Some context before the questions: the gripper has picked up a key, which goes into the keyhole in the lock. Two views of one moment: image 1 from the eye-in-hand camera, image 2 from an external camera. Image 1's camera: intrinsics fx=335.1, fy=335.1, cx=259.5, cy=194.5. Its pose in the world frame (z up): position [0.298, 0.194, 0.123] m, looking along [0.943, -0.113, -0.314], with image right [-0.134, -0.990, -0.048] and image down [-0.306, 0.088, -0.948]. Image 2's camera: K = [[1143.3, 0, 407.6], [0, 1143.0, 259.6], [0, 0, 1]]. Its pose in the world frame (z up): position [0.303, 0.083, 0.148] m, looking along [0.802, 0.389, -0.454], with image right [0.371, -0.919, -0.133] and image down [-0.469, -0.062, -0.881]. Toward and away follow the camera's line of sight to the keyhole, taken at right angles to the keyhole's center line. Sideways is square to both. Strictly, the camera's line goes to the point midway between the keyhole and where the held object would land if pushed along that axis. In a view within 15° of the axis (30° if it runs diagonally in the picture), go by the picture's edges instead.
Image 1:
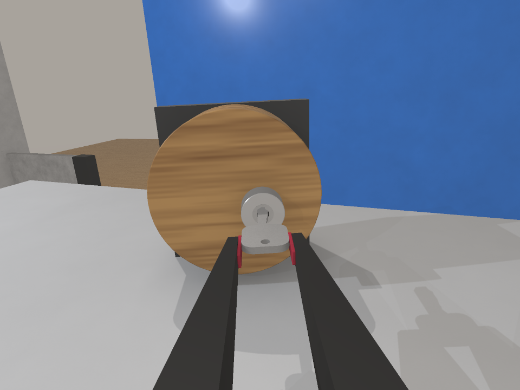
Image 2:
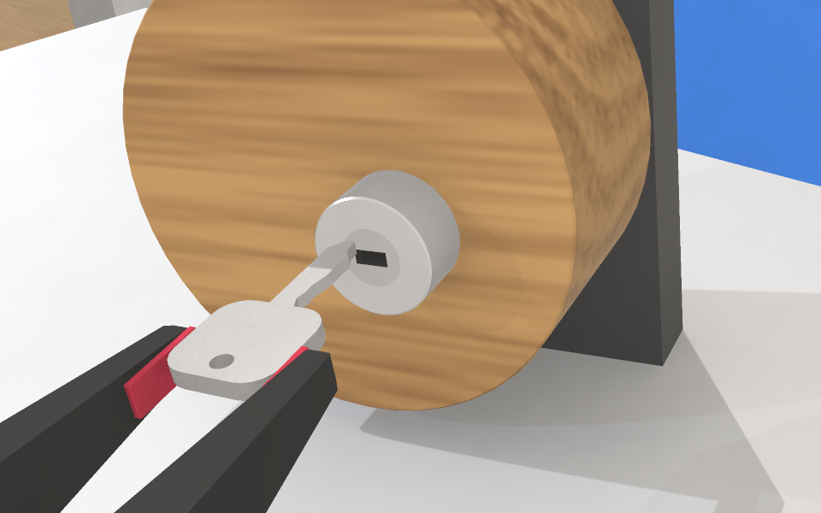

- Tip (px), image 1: [262, 209]
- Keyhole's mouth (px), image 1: [263, 214]
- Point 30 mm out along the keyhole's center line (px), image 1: [265, 237]
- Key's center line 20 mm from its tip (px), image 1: [264, 225]
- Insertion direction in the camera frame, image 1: [-0.04, -0.31, 0.95]
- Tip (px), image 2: [351, 246]
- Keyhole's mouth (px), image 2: [371, 258]
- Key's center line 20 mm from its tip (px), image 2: [290, 305]
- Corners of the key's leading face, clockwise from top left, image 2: [345, 240], [354, 241], [356, 253], [348, 252]
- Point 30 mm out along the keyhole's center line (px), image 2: [283, 341]
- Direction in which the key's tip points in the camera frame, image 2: [0.47, -0.50, 0.73]
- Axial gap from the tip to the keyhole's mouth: 6 mm
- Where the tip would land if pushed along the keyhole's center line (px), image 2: [366, 233]
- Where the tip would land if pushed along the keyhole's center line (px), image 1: [262, 205]
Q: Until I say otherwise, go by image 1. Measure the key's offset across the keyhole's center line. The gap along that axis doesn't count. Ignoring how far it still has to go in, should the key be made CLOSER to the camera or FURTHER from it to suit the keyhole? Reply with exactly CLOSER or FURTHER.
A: FURTHER
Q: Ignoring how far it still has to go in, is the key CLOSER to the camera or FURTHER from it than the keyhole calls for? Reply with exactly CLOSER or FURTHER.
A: CLOSER
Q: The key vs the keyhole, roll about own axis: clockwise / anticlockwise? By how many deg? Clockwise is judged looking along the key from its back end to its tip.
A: 0.6° anticlockwise
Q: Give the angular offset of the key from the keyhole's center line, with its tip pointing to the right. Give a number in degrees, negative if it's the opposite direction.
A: 1.4
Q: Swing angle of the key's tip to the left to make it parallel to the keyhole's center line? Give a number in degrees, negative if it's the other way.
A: 1.4
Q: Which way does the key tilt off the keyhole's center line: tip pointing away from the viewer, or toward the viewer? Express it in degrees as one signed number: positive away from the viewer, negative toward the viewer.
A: -2.7
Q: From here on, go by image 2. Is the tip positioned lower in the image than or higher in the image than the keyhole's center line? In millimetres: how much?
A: 4 mm higher
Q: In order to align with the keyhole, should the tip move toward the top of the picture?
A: No
